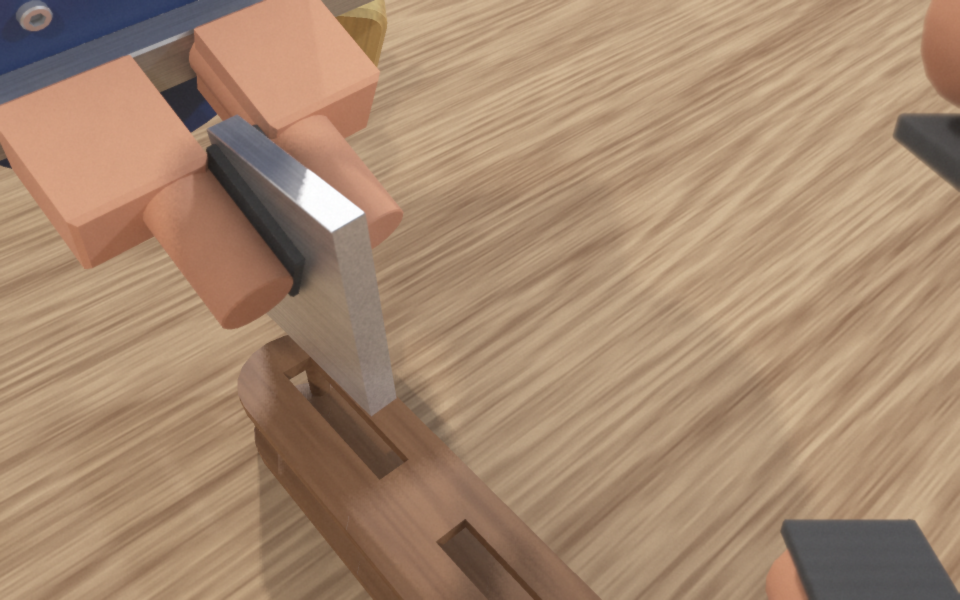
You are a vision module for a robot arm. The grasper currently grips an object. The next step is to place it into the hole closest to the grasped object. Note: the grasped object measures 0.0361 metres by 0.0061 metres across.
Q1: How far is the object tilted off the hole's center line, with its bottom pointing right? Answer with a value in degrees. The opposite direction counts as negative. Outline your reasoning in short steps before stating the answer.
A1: Bottom at x=328, y=354
30 mm back along its center line: x=300, y=244
If it were straight, that would be at x=304, y=240
The difference has a component of 4.8 px left
At about 5.89 px/mm, that's 4.8 / 5.89 = 0.8 mm
Its rear end leans asin(0.8 / 30) = 2° that way, so its bottom points right
=> 2

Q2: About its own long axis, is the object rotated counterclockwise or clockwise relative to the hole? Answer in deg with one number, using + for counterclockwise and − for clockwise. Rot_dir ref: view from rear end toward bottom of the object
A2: 2

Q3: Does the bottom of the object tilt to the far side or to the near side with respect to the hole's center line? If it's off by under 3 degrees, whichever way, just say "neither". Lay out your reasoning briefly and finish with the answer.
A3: If it were straight, the object would be seen about 42° from end-on
It's seen about 41° from end-on
Its rear end leans 42 - 41 = 1° to the near side, so its bottom points to the far side
=> neither

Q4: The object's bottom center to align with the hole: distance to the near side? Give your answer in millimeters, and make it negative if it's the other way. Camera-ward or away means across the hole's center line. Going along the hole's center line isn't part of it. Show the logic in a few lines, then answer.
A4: Bottom at x=328, y=354, hole at x=342, y=414
Gap along the axis ≈ 19.9 mm
Pushed straight in, it lands at x=341, y=414
Its miss has a component of 0.1 px to the near side
Scale that way ≈ 3.64 px/mm
Offset = 0.1 / 3.64 = 0.0 mm
=> 0.0
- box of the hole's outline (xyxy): [282, 356, 408, 479]
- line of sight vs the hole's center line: 38 degrees
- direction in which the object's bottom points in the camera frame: [0.02, 0.68, 0.73]
